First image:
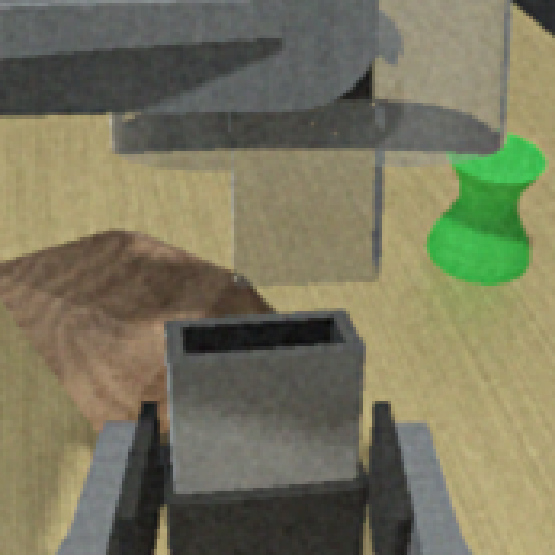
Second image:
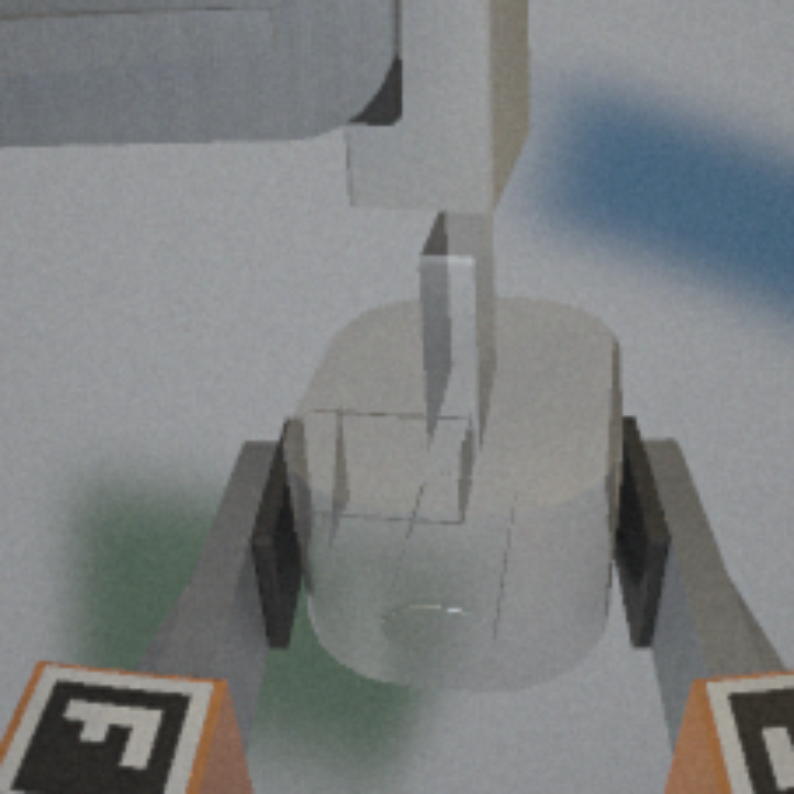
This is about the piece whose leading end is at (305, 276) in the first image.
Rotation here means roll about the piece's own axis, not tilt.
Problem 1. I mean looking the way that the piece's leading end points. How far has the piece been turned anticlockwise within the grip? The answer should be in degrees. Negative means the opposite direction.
+7.6
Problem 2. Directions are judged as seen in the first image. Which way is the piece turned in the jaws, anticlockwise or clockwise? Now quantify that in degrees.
Anticlockwise, 7.6 deg
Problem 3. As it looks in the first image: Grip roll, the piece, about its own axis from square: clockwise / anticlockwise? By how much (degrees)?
Anticlockwise, 7.6 deg
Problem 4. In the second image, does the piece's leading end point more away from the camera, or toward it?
Toward
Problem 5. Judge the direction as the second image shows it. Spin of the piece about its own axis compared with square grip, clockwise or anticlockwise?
Clockwise
